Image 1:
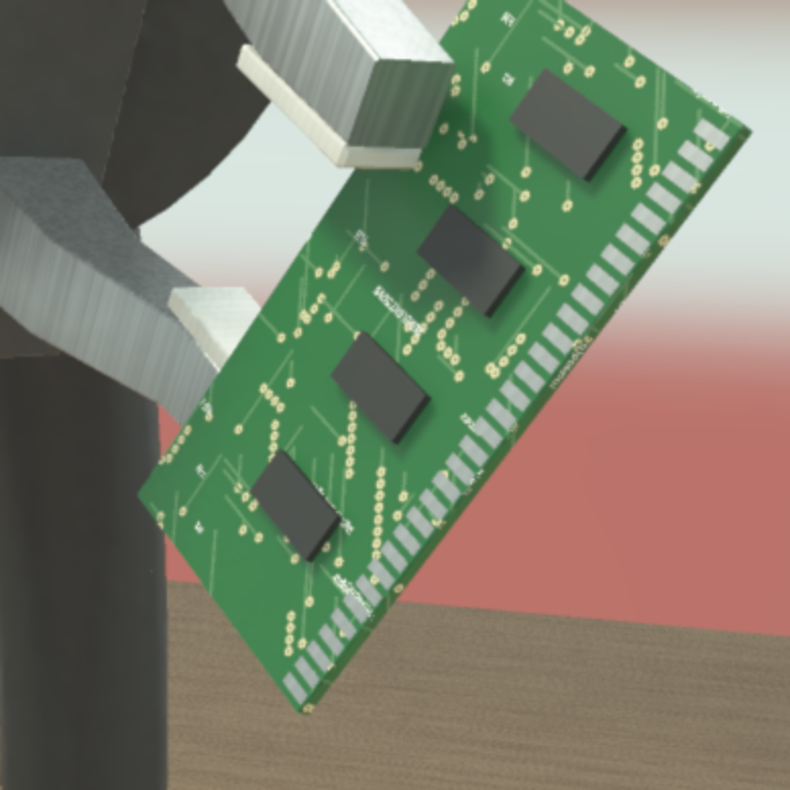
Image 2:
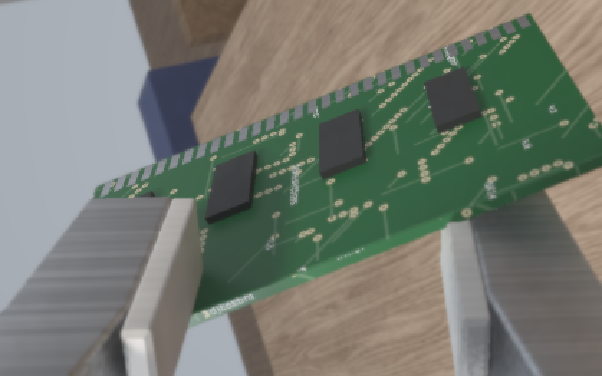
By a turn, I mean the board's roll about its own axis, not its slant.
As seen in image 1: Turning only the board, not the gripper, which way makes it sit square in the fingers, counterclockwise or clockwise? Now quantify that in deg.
Counterclockwise, 21.6 deg

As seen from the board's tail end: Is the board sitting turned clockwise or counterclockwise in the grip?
Counterclockwise

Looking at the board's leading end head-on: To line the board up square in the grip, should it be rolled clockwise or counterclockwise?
Counterclockwise

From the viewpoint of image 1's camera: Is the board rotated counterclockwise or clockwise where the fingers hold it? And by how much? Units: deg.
Clockwise, 21.6 deg
